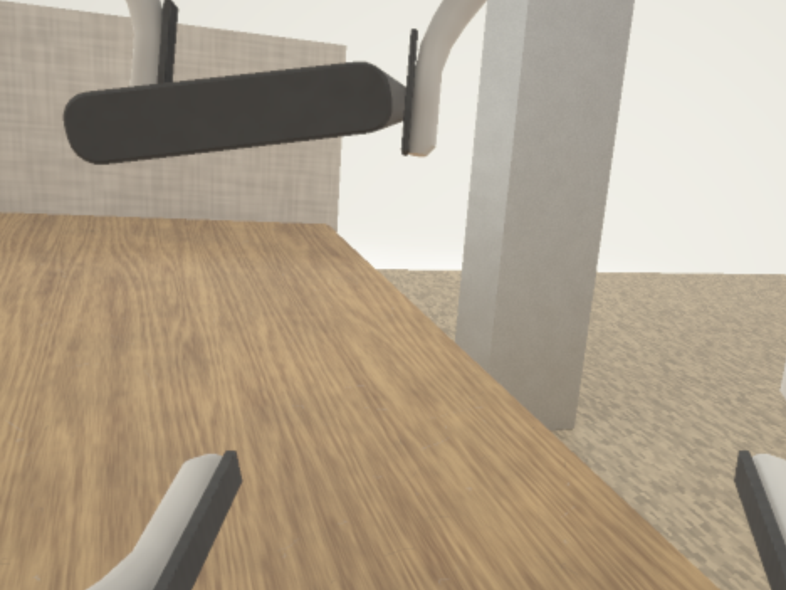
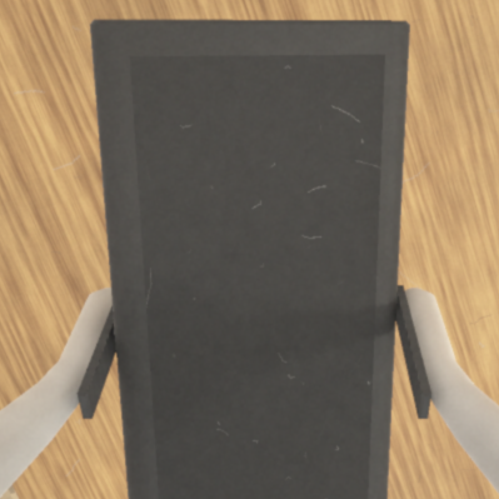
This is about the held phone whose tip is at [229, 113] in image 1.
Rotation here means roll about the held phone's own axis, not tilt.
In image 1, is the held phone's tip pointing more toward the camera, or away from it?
toward

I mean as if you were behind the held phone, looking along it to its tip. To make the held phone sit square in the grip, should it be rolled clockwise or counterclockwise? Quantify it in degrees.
counterclockwise, 12.8°

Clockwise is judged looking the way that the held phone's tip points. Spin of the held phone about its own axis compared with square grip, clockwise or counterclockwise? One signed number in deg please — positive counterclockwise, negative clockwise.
-12.8

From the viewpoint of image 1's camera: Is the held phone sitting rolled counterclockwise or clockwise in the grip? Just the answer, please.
counterclockwise

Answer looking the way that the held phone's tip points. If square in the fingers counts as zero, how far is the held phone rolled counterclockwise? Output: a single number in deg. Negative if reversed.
-12.8
